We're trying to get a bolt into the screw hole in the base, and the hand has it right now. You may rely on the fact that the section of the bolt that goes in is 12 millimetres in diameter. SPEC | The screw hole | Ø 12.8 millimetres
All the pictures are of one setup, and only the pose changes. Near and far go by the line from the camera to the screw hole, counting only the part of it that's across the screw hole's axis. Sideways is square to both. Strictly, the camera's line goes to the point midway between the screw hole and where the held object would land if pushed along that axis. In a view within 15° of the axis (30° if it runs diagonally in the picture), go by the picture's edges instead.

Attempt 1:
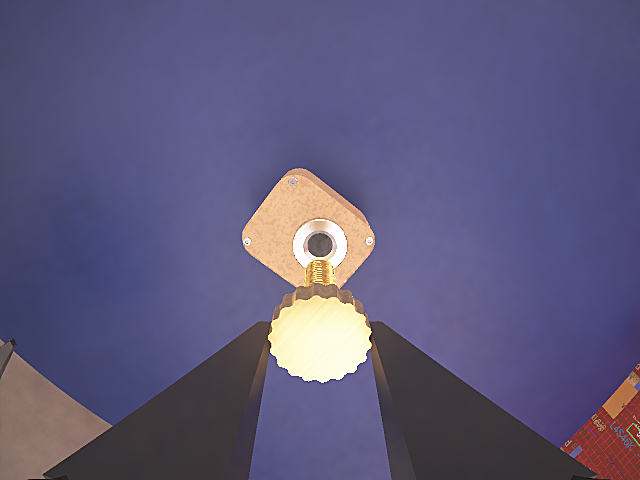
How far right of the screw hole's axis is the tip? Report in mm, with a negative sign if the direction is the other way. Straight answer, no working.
0
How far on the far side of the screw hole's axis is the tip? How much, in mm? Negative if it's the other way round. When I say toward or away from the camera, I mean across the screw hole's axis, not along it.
0
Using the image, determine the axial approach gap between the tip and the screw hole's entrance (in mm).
33 mm

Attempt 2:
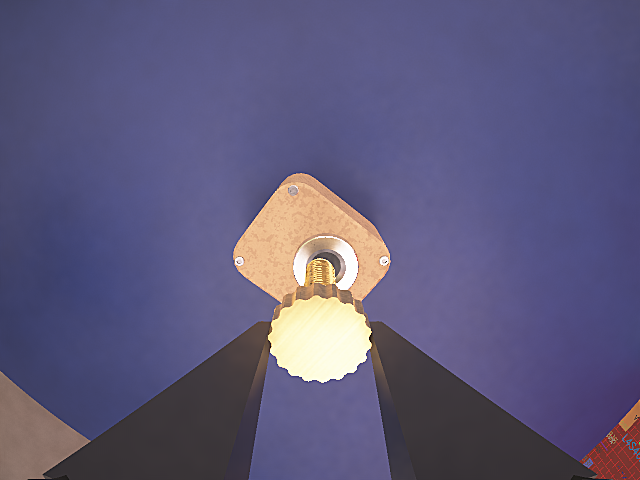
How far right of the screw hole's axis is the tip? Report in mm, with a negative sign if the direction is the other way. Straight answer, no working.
-2
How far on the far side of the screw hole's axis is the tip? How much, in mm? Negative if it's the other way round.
0
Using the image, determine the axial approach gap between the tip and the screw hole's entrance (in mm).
3 mm

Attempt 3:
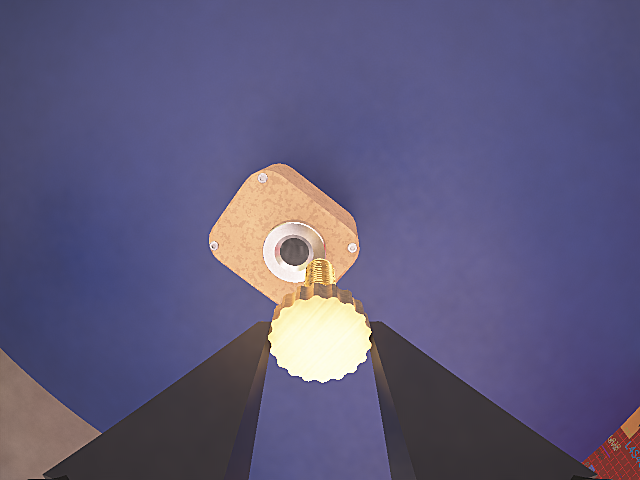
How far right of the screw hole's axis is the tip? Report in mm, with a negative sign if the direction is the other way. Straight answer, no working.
12
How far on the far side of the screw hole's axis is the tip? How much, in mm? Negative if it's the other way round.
2
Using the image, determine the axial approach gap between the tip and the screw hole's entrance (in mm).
8 mm

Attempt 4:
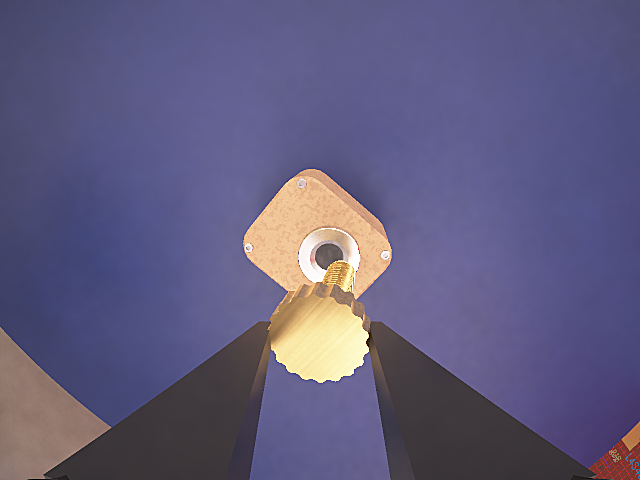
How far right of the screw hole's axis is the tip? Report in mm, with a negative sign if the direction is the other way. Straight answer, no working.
6
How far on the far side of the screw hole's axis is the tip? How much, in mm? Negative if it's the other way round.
2
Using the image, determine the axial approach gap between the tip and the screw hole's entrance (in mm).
12 mm

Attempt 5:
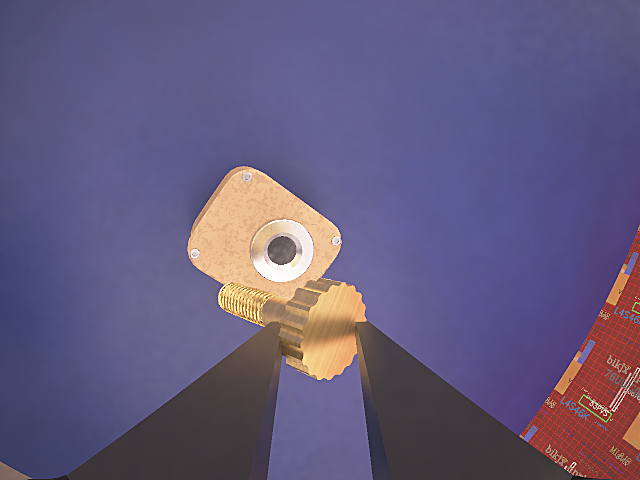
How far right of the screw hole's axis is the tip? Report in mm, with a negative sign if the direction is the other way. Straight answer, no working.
-26
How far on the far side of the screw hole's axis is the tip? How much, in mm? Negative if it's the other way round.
5
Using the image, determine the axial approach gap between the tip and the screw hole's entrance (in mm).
14 mm

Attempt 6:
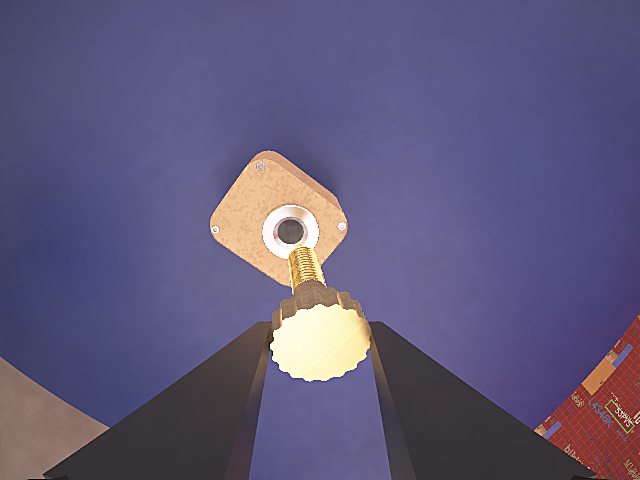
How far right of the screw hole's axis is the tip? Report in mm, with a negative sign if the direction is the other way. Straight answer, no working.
5
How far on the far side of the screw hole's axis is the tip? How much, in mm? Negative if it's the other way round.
0
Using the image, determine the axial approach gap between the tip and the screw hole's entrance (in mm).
30 mm

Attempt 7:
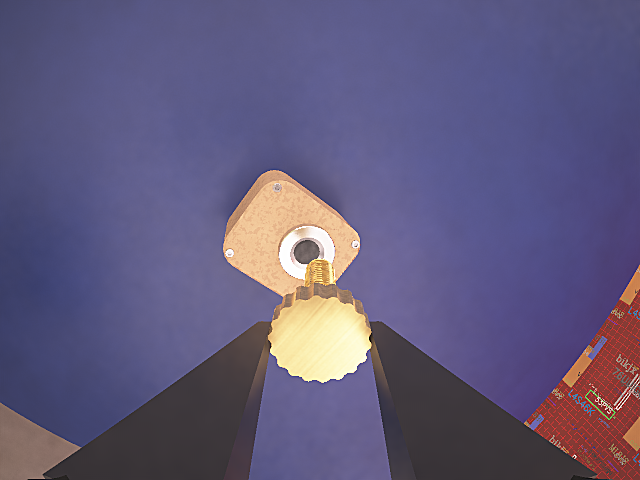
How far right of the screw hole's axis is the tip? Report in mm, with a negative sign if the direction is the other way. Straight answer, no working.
2
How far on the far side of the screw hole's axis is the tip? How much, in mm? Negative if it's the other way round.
-2
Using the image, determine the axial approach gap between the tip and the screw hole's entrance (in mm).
27 mm

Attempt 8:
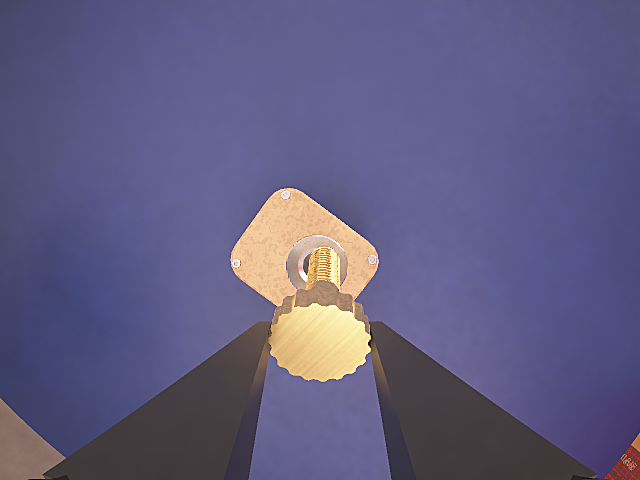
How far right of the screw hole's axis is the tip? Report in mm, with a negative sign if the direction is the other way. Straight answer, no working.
3
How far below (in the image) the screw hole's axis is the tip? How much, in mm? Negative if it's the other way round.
-5
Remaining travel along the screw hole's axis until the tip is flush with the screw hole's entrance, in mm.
Unclear from nearly end-on: about 5 to 22 mm. A look from the side would help.
